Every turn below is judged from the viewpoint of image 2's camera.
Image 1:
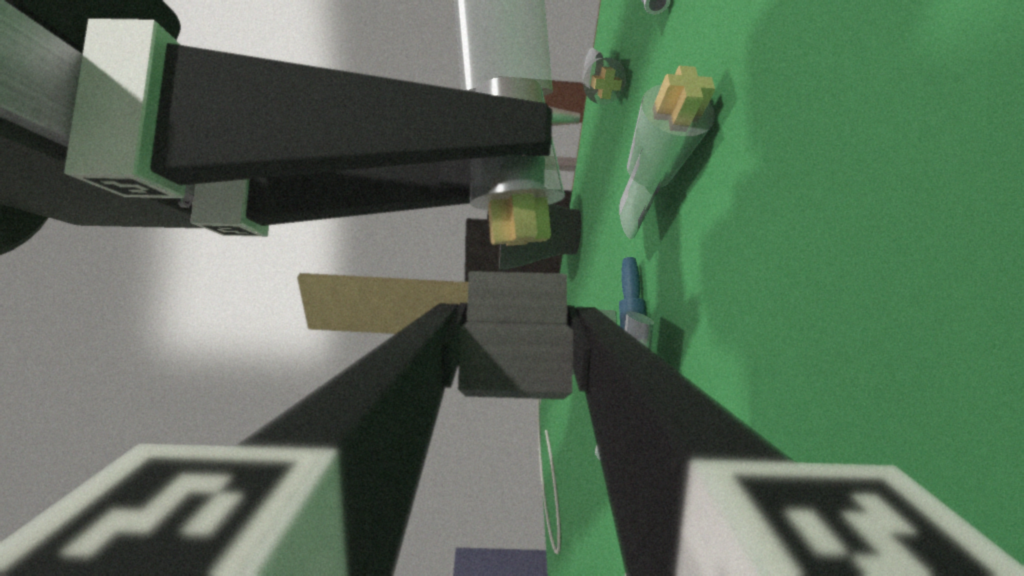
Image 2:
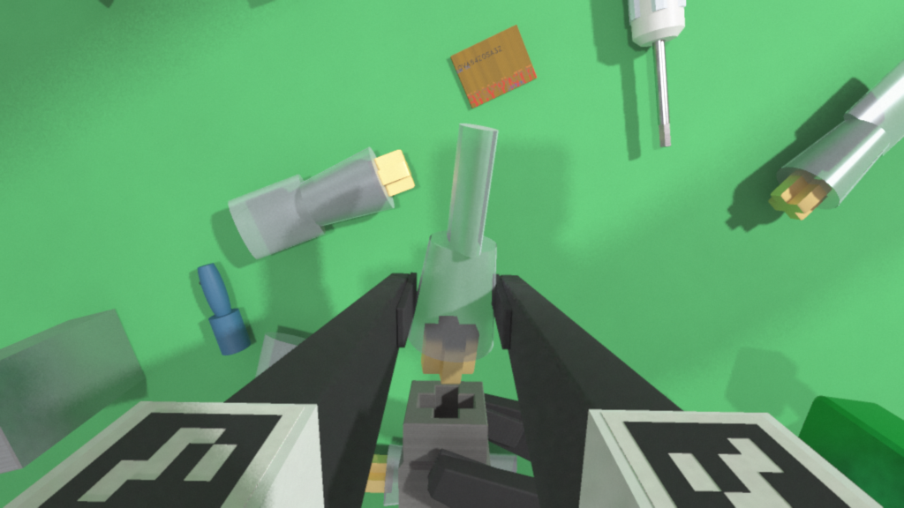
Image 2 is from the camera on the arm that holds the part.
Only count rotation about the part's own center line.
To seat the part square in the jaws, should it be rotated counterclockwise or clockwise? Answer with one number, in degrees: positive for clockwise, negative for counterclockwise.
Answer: 10

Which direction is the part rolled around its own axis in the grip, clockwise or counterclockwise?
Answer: counterclockwise
